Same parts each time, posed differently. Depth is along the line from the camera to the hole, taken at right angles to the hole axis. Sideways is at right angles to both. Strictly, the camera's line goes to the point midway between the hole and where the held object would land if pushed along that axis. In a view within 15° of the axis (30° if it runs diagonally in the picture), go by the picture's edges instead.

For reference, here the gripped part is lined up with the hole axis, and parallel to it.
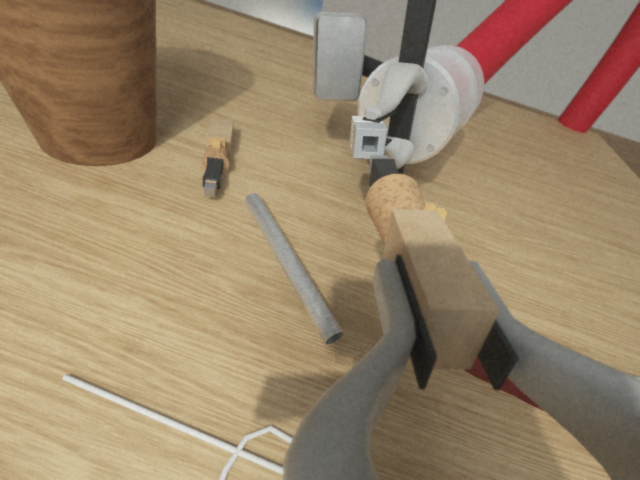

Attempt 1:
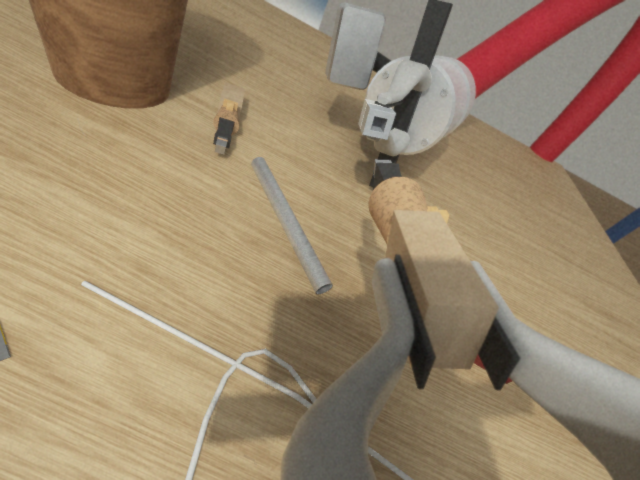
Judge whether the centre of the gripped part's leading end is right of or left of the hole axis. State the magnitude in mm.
left, 7.2 mm
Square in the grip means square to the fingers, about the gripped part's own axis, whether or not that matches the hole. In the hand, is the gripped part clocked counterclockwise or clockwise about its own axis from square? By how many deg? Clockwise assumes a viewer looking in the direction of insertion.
0°
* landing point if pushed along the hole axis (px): [366, 130]
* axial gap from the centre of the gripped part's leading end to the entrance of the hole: 51.4 mm

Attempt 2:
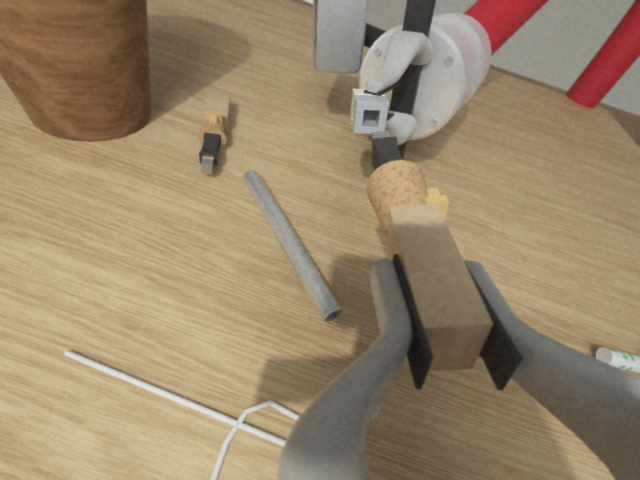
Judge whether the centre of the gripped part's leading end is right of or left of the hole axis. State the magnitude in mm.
right, 0.3 mm
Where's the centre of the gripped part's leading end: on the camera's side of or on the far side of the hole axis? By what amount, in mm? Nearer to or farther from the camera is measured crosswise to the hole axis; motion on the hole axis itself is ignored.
camera's side, 0.2 mm
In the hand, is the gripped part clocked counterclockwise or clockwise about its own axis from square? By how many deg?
counterclockwise, 8°
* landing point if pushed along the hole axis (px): [371, 118]
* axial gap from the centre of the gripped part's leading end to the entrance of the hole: 25.5 mm

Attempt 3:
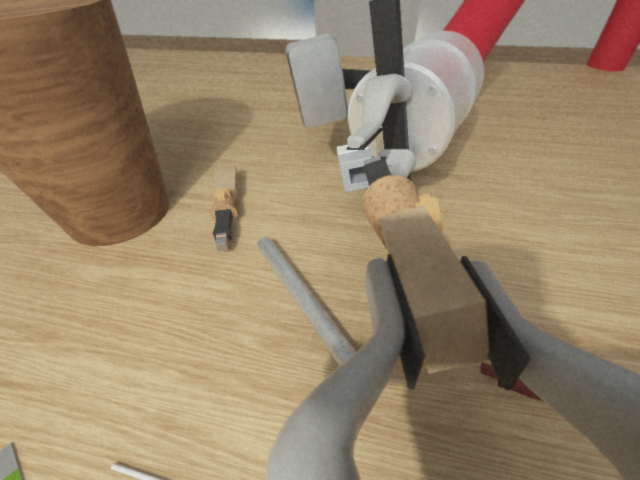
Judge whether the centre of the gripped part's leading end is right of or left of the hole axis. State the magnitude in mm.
right, 7.5 mm
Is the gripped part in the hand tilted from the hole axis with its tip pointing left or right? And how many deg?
left, 1°
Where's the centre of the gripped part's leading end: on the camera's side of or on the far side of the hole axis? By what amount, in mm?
camera's side, 5.9 mm
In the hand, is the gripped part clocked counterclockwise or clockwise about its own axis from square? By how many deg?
counterclockwise, 21°
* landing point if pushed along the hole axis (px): [370, 157]
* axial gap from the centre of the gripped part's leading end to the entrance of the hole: 8.4 mm

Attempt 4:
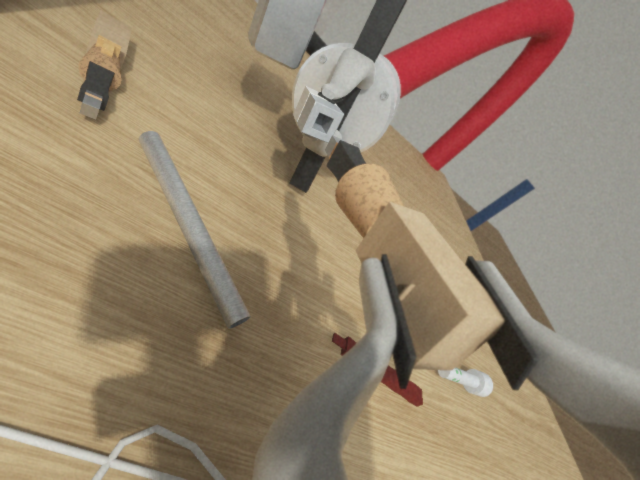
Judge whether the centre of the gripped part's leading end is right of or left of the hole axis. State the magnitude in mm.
left, 0.3 mm
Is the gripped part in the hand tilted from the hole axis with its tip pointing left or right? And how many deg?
0°
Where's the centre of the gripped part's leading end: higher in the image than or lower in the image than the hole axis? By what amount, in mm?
lower, 0.4 mm
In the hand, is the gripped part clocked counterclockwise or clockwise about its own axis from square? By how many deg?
clockwise, 25°
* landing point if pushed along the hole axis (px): [322, 124]
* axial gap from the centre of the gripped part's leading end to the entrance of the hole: 21.6 mm

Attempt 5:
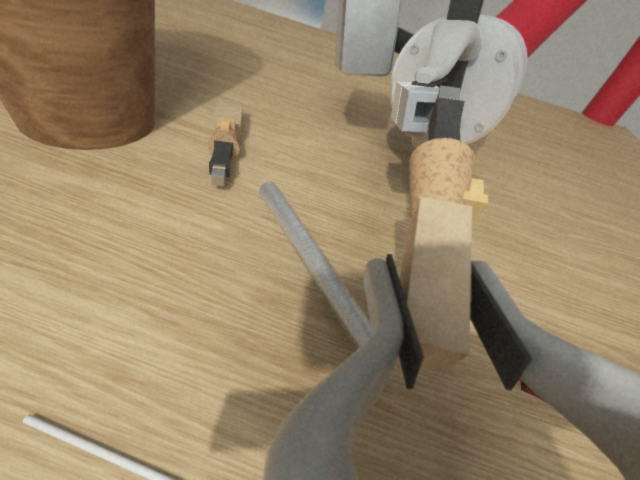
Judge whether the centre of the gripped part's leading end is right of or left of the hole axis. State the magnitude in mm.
right, 4.9 mm
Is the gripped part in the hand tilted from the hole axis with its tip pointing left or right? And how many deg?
right, 15°
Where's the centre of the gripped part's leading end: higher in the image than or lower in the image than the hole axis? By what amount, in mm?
higher, 7.2 mm
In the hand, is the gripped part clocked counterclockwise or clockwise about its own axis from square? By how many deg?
counterclockwise, 3°
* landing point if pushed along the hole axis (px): [441, 92]
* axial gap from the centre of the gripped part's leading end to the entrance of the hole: 6.0 mm

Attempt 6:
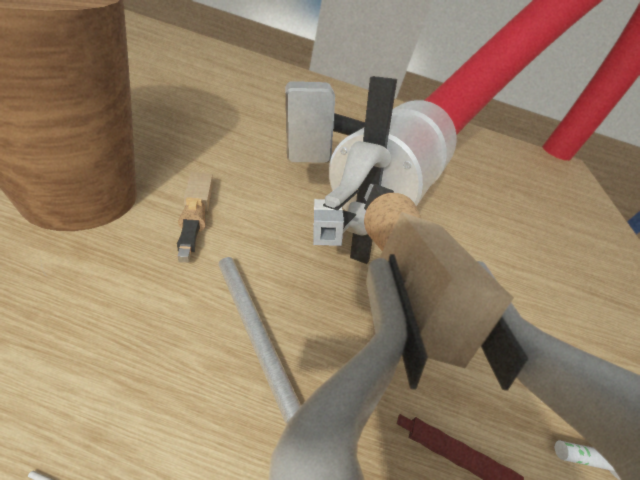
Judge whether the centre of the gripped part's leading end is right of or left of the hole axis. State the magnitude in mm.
right, 23.9 mm
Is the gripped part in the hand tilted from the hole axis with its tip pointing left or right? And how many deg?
left, 3°
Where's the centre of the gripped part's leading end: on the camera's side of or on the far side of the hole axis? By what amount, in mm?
camera's side, 21.9 mm
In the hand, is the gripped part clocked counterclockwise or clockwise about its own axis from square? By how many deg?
clockwise, 18°
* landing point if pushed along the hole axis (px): [371, 185]
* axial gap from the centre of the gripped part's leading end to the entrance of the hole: 7.3 mm

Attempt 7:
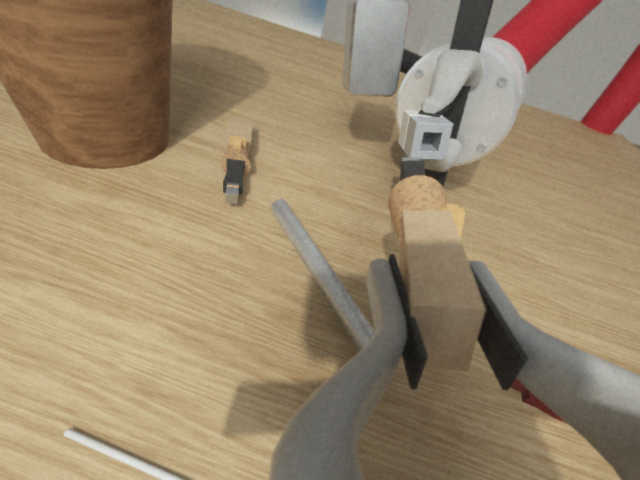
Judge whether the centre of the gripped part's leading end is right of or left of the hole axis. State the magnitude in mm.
left, 7.3 mm
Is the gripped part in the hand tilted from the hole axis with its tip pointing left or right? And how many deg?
right, 10°
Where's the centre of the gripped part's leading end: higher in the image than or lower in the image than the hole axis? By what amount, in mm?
lower, 9.0 mm
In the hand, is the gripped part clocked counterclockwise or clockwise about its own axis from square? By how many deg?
counterclockwise, 7°
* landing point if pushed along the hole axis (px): [409, 164]
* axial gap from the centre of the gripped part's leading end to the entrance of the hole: 0.7 mm
